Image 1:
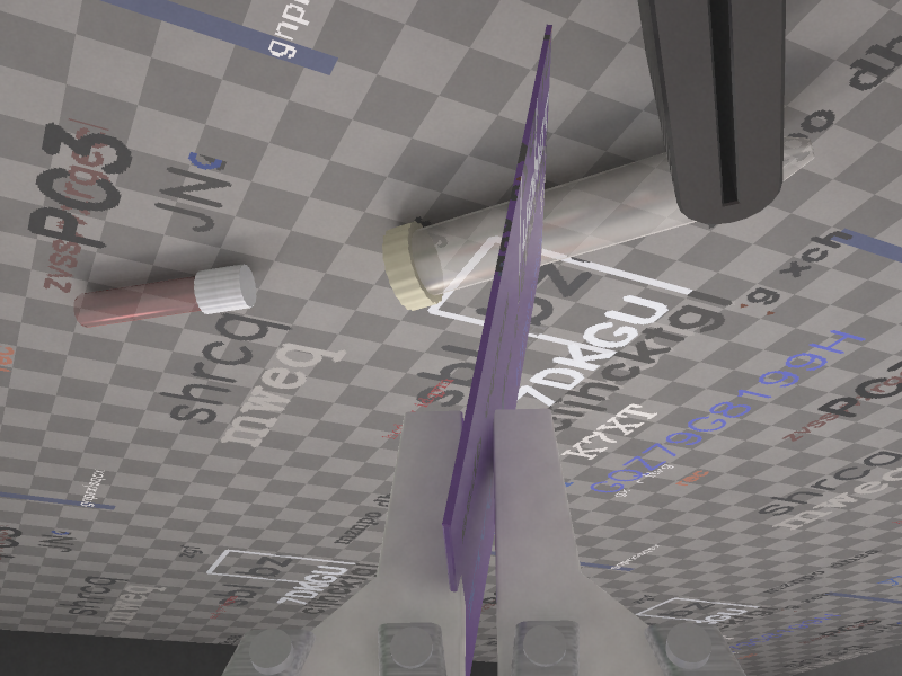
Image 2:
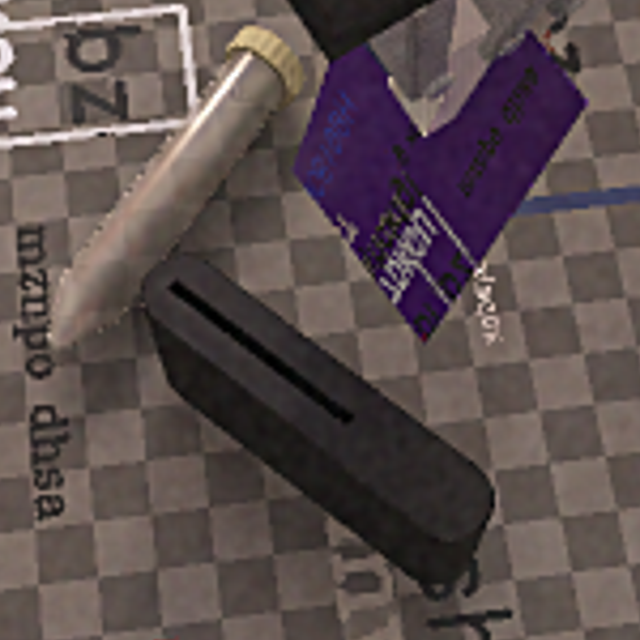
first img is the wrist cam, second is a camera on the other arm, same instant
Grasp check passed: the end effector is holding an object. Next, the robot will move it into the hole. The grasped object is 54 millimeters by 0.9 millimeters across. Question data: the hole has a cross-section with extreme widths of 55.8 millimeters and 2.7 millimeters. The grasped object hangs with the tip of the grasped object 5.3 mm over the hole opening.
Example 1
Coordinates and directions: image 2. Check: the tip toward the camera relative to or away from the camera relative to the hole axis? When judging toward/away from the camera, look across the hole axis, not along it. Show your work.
Image 2: tip at (358, 256), hole at (259, 351)
Image 1: tip at (543, 156), hole at (725, 108)
Let g be the gap along the axis, d the offset away from image 2's camera, and s the offset to the right in image 2
s ≈ 24.5 mm
In image 2 it looks 19.4 mm out along the axis: 0.44 g + 0.89 d - 0.09 s = 19.4
In image 1 it looks -1.5 mm out along the axis: 0.74 g + 0.38 d - 0.55 s = -1.5
Solving: g = 5.0 mm, d = 21.8 mm
=> Away

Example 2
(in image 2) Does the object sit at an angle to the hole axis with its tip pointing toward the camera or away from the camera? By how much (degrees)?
Toward, 2°

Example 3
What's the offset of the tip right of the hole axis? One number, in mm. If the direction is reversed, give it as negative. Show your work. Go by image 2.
Tip at (358, 256), hole at (259, 351)
Gap along the axis ≈ 5.3 mm
Pushed straight in, it lands at (358, 268)
Its miss has a component of 101.0 px right
Scale that way ≈ 4.12 px/mm
Offset = 101.0 / 4.12 = 24.5 mm
=> +24.5

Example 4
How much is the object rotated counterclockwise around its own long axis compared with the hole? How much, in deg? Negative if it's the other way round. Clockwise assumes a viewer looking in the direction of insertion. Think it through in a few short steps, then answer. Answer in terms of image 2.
Across its tip, its midline runs from (296, 175) to (421, 339)
Matched to the hole, that would run from (278, 186) to (438, 326)
So it's rolled about 13° clockwise
=> -13

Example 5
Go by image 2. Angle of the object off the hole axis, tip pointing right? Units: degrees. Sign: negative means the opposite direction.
-14

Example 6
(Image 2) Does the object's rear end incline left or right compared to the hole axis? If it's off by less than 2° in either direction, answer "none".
Right

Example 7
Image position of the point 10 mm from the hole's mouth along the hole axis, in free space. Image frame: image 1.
(736, 150)

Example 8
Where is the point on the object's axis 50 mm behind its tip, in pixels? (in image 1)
(501, 386)

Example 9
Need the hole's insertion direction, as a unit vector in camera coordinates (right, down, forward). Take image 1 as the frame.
[-0.04, -0.86, 0.51]

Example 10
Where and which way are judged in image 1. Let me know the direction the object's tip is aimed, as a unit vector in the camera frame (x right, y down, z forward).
[0.18, -0.79, 0.59]

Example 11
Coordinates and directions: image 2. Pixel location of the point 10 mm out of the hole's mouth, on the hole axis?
(257, 331)

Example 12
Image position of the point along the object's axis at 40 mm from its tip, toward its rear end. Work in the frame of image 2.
(409, 152)

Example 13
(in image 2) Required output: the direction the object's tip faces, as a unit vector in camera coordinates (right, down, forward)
[-0.25, 0.30, 0.92]

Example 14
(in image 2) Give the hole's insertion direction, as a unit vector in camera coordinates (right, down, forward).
[-0.01, 0.28, 0.96]

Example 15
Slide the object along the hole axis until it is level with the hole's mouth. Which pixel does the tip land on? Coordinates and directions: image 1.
(540, 134)

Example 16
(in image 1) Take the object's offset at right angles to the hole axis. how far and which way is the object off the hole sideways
32.4 mm left

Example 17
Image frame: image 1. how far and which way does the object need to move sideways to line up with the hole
32.4 mm right
